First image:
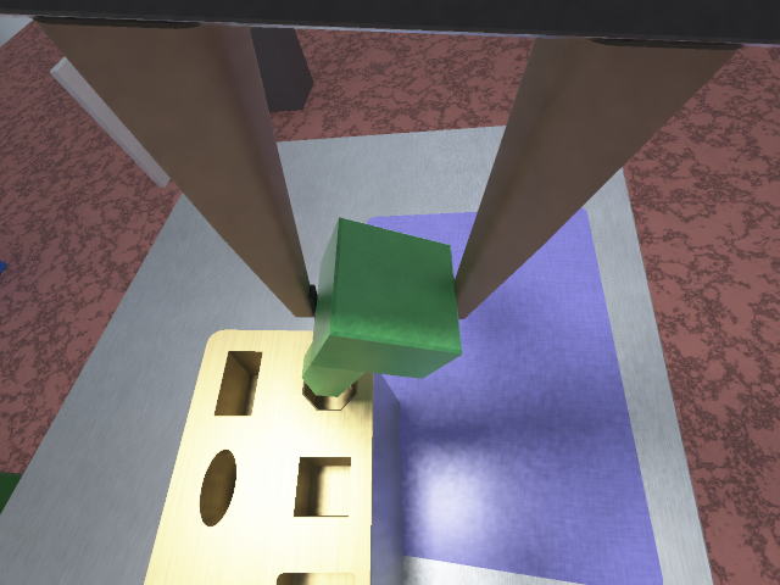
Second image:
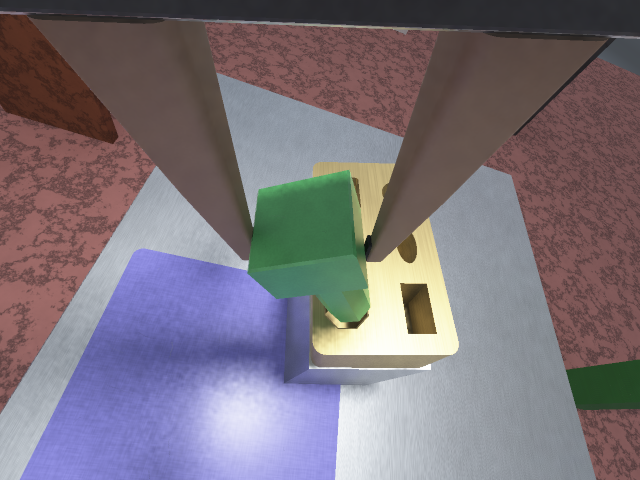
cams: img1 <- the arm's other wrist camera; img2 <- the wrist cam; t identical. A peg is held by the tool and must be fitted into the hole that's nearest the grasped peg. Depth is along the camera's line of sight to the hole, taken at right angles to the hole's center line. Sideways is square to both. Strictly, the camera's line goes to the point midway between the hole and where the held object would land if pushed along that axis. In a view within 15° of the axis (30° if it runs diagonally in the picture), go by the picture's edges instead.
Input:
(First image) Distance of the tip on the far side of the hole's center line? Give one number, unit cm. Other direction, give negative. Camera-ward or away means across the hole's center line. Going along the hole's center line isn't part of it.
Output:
+0.16

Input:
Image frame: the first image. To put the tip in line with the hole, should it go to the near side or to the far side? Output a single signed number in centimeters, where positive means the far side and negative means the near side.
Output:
-0.16

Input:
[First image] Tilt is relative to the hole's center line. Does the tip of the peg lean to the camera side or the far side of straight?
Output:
It leans to the far side, by 8°.

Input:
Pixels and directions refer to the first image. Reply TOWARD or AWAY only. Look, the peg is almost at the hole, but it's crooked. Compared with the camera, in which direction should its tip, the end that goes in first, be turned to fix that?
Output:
TOWARD

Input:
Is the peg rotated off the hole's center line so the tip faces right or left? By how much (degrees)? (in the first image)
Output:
left, 17°

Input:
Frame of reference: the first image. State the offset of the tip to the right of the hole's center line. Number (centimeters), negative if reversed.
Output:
+0.07
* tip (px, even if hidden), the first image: (328, 370)
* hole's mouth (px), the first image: (330, 382)
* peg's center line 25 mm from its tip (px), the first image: (340, 355)
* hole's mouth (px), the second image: (346, 306)
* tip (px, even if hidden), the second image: (349, 301)
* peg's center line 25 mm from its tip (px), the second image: (340, 287)
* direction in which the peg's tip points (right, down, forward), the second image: [0.29, 0.50, 0.82]
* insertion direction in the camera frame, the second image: [-0.04, 0.50, 0.86]
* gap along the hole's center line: 1.61 cm
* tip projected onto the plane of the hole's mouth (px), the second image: (346, 309)
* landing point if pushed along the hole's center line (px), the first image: (331, 379)
